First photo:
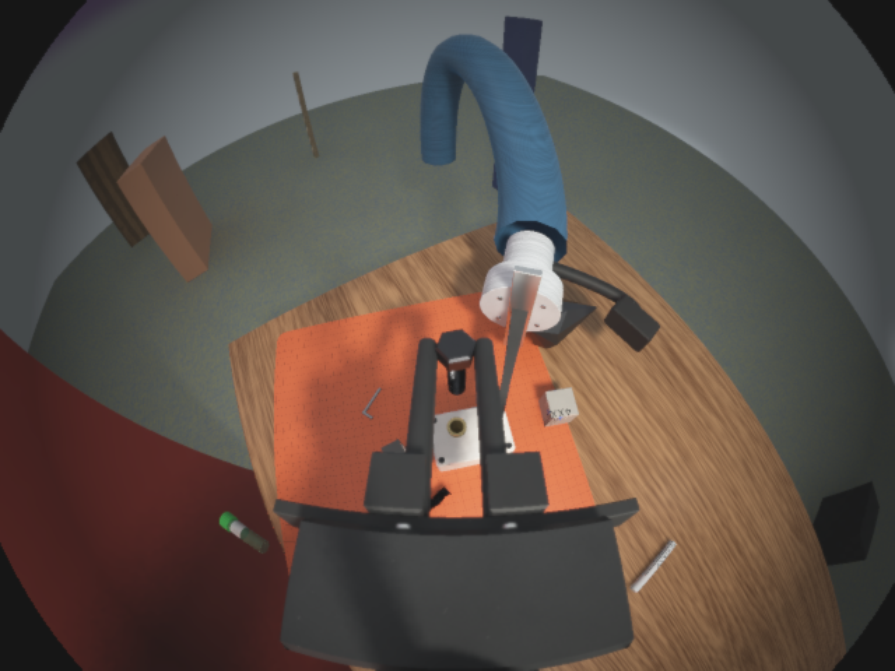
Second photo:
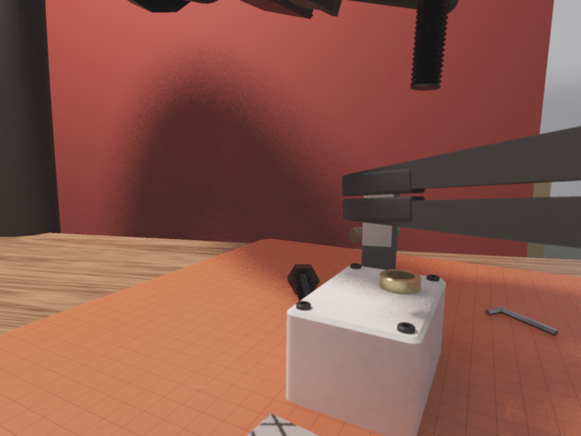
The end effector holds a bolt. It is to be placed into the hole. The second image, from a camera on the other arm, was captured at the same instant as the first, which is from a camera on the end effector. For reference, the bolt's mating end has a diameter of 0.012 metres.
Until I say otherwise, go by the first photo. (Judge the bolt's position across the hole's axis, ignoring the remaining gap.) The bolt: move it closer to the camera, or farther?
Closer

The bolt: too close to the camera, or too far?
Too far
